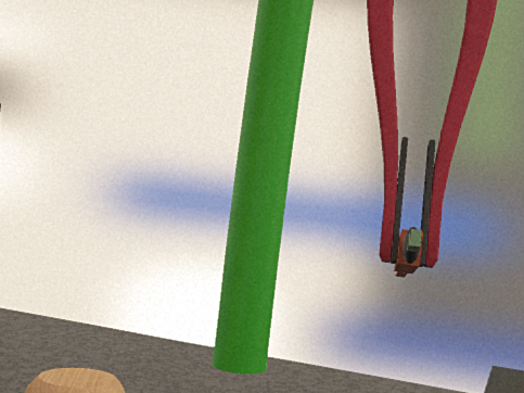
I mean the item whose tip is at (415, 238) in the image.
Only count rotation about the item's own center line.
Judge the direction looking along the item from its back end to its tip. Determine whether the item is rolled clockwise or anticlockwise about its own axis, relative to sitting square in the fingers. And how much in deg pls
anticlockwise, 2°
